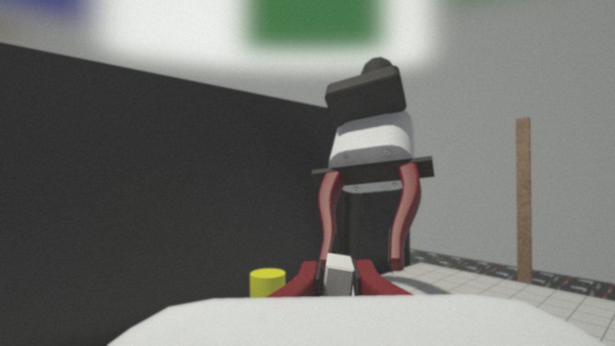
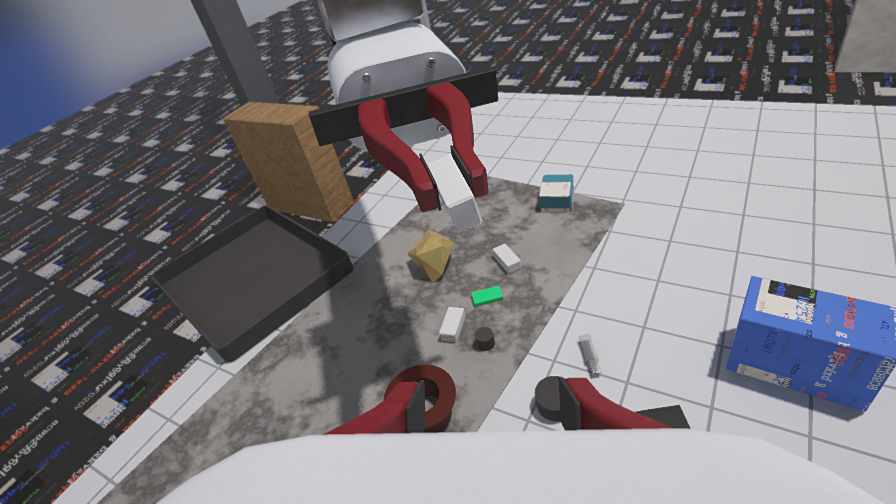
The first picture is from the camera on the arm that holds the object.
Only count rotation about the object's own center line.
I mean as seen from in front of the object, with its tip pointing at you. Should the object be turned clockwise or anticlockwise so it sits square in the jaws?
Clockwise
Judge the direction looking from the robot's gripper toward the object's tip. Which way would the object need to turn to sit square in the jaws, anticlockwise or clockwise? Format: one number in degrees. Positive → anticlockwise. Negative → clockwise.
10
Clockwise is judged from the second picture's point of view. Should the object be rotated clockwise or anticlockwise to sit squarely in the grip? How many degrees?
10 deg clockwise
